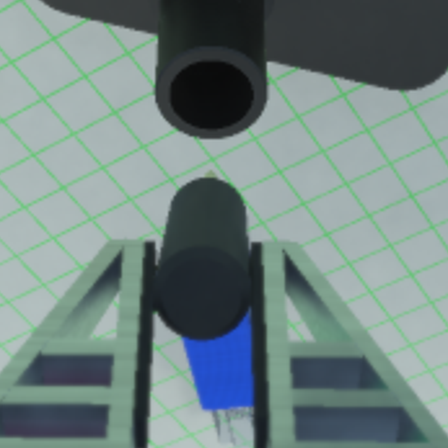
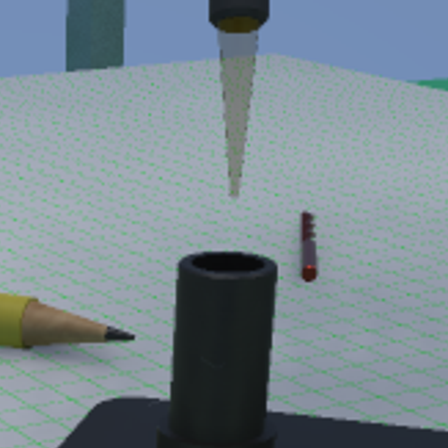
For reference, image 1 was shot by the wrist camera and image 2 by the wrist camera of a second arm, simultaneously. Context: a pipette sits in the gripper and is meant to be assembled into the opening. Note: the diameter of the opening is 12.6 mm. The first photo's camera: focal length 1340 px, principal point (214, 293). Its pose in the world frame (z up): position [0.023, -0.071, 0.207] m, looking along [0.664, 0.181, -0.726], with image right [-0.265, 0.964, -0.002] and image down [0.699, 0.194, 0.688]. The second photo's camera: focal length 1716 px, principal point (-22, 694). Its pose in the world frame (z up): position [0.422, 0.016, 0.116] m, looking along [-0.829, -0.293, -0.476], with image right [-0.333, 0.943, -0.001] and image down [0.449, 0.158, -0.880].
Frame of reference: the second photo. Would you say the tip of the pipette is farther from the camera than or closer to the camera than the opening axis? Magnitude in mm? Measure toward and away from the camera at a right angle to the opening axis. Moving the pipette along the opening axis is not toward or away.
closer, 5 mm
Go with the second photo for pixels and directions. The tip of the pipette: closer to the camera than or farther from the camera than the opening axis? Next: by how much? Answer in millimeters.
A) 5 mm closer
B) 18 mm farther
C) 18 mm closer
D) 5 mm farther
A
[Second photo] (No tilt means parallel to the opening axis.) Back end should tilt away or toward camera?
toward
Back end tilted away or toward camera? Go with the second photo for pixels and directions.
away
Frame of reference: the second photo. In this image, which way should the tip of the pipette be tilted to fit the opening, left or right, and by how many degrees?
Left, 2 degrees
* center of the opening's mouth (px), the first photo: (211, 95)
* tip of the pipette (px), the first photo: (210, 175)
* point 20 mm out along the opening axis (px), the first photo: (210, 179)
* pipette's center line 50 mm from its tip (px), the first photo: (204, 254)
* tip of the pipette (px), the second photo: (234, 196)
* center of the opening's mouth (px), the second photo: (227, 263)
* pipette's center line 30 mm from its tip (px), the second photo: (239, 11)
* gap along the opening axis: 12 mm
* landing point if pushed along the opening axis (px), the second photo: (229, 271)
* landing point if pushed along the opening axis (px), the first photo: (210, 125)
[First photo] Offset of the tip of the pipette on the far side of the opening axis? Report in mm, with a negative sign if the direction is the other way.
+5
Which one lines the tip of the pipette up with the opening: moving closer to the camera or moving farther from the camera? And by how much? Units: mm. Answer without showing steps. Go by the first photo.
closer, 5 mm
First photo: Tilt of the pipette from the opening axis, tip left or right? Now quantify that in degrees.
right, 1°
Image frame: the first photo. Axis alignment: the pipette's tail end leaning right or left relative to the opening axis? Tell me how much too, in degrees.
left, 1°
